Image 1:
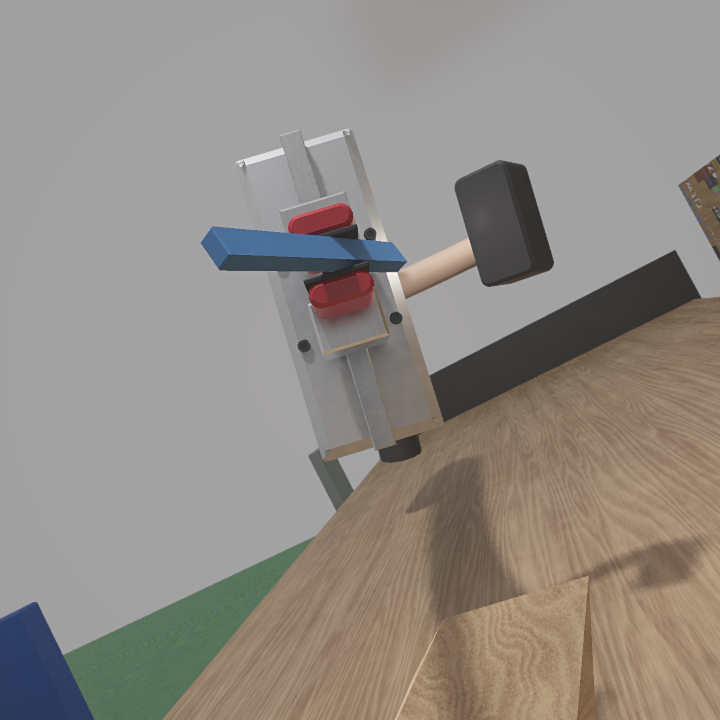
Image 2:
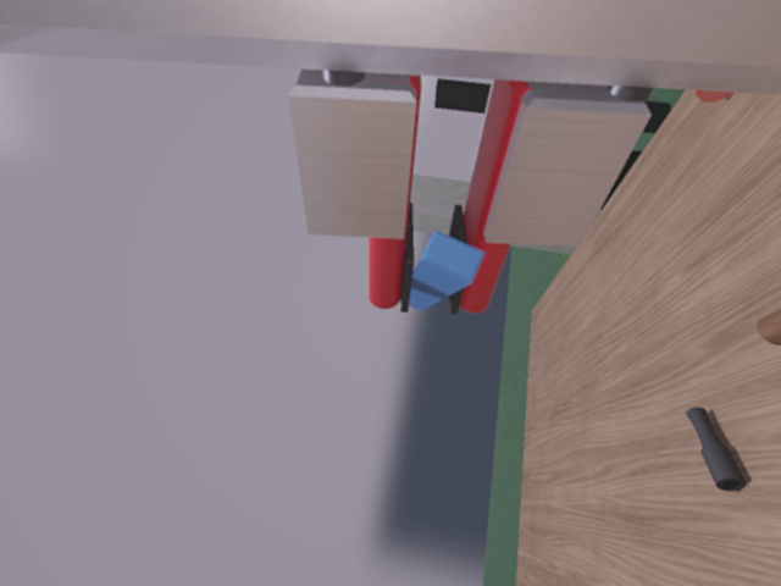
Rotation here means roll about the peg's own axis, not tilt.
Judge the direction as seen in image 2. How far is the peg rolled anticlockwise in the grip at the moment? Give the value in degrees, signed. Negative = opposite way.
-22
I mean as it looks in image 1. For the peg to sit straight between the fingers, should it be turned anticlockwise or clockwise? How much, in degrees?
clockwise, 22°
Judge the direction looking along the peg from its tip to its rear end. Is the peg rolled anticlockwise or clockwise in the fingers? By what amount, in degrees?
anticlockwise, 22°
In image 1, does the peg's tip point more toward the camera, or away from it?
toward
